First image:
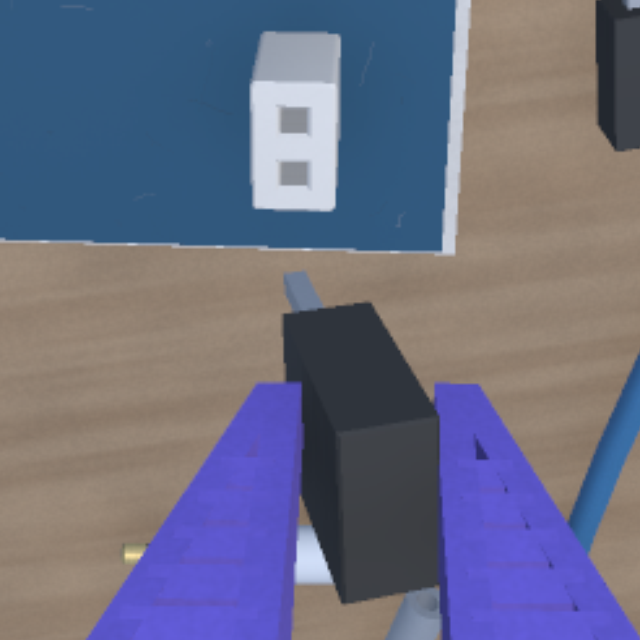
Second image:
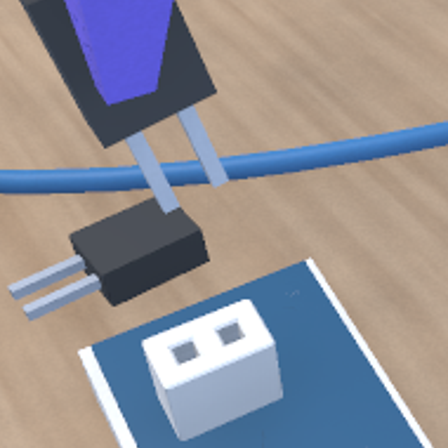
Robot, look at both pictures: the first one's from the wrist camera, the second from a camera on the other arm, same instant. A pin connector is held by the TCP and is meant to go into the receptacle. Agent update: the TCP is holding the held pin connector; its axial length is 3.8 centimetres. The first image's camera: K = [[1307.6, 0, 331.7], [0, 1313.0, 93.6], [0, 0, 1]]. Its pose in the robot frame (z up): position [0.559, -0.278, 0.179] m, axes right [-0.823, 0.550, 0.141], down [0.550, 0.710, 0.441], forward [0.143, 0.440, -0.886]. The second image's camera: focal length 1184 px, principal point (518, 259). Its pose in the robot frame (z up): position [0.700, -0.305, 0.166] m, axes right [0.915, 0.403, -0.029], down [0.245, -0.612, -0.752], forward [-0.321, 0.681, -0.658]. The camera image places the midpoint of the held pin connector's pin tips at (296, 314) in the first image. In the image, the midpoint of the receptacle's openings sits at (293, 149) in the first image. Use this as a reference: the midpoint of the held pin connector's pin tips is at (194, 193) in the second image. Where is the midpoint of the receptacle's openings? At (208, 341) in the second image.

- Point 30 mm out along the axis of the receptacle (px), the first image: (276, 278)
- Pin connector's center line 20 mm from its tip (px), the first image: (339, 406)
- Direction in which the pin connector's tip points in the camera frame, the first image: [-0.24, -0.29, 0.93]
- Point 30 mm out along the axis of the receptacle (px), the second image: (180, 221)
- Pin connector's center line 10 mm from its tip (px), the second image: (167, 139)
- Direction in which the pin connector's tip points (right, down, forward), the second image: [0.21, 0.74, 0.64]
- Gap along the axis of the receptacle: 32.0 mm
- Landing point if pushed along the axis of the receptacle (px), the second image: (222, 323)
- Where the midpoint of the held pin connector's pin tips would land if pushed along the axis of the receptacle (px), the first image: (310, 172)
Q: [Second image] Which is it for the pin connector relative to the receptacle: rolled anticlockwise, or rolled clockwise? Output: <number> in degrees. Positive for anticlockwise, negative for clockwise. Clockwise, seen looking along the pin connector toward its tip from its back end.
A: 2
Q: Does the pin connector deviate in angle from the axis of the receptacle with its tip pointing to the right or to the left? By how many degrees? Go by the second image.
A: 12 degrees right
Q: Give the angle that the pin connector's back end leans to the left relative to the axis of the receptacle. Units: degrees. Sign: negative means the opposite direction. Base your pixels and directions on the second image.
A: 12
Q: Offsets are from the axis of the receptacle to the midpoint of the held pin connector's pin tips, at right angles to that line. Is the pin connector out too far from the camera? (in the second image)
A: Yes
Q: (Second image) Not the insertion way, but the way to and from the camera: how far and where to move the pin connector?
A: 3.0 mm closer to the camera
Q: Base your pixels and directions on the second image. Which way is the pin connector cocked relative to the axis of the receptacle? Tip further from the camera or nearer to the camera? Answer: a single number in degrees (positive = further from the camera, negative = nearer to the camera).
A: -14
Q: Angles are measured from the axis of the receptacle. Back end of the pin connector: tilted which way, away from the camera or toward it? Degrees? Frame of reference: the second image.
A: Away from the camera, 14°
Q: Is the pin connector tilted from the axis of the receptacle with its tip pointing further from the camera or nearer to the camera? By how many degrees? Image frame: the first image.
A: 11 degrees further
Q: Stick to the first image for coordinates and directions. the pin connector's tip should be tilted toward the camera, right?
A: yes
